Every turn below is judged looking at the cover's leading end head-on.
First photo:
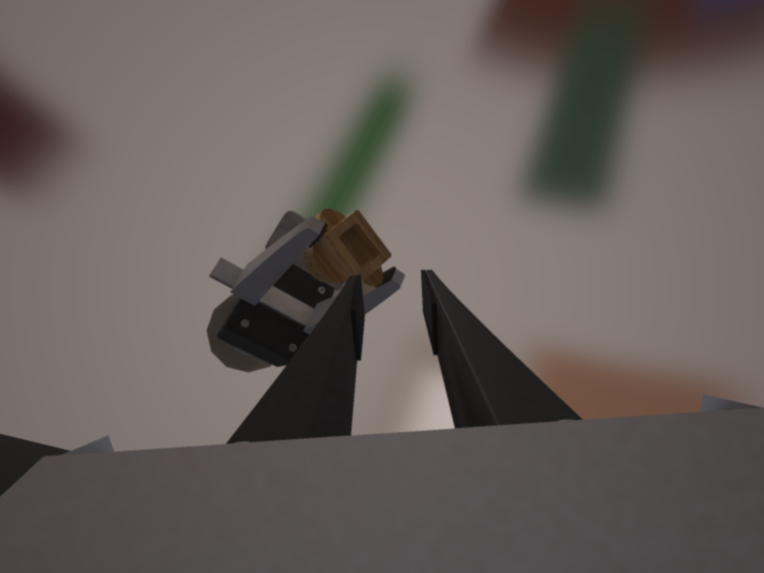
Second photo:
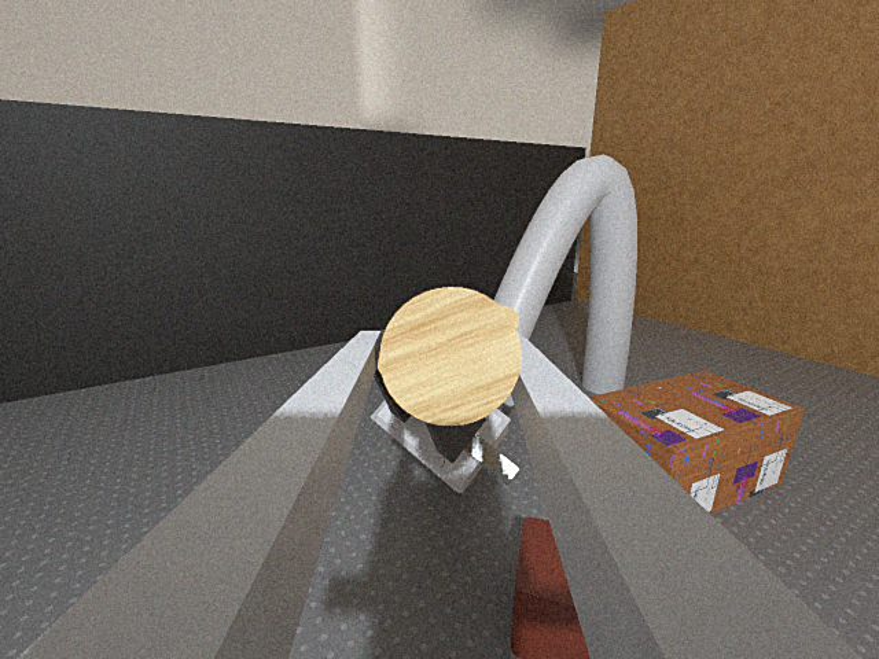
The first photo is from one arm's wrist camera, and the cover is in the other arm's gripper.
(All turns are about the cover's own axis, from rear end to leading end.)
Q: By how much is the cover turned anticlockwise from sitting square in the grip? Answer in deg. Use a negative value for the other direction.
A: -21
